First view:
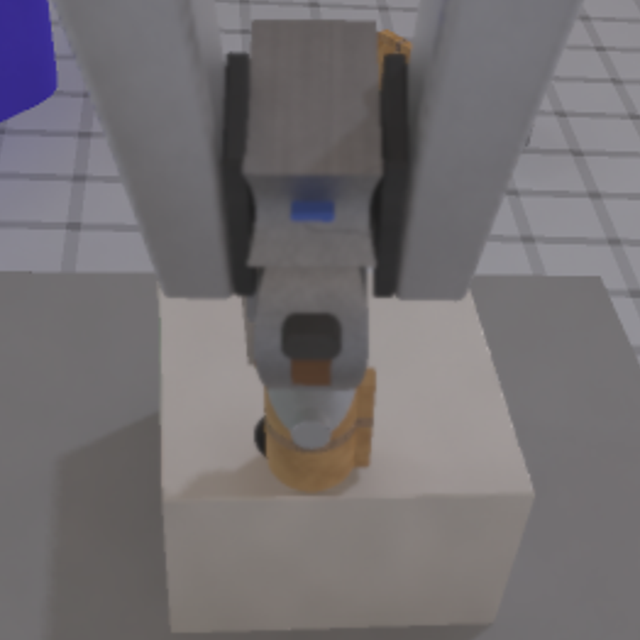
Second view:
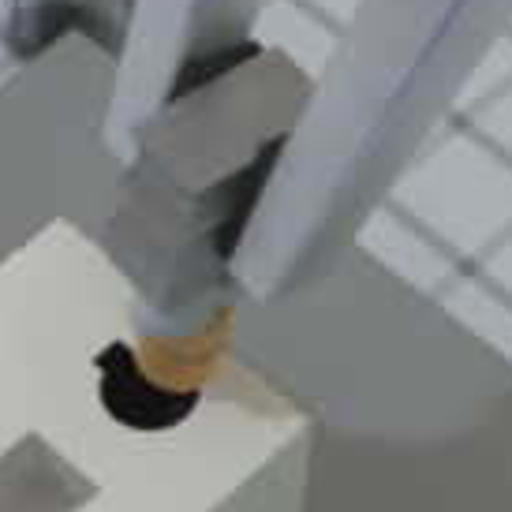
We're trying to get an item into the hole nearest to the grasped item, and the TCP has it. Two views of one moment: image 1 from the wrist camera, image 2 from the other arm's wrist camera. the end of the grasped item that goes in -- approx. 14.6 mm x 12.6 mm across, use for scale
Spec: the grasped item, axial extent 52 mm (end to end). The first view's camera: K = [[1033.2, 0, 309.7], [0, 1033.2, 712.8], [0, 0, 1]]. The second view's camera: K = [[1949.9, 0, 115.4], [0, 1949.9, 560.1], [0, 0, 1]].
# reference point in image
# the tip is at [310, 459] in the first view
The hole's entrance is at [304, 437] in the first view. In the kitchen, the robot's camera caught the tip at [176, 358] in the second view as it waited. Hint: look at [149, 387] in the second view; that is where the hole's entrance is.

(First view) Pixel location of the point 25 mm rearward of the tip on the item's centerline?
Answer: [311, 317]
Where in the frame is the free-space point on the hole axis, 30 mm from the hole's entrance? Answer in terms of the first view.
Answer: [320, 243]
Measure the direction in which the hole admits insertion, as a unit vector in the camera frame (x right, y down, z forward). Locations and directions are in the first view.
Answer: [-0.07, 0.58, 0.81]
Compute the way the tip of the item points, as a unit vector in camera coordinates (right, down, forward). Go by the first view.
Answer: [0.00, 0.47, 0.88]
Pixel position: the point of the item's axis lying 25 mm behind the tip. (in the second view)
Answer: [202, 253]
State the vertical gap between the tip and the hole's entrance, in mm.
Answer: 1
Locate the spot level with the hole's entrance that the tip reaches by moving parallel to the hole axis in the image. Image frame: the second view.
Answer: [176, 362]
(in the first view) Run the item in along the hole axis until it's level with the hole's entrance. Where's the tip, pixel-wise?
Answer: [310, 464]
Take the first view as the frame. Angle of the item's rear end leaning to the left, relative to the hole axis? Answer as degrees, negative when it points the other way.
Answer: +3
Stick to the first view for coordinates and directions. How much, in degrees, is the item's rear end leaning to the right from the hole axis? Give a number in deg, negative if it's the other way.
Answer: -3
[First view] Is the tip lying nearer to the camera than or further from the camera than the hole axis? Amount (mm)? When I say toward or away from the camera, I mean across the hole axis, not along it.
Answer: 6 mm nearer
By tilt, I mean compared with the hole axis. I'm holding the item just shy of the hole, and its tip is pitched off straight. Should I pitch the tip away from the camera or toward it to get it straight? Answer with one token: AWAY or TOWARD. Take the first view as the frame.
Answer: TOWARD
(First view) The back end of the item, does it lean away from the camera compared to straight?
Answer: No
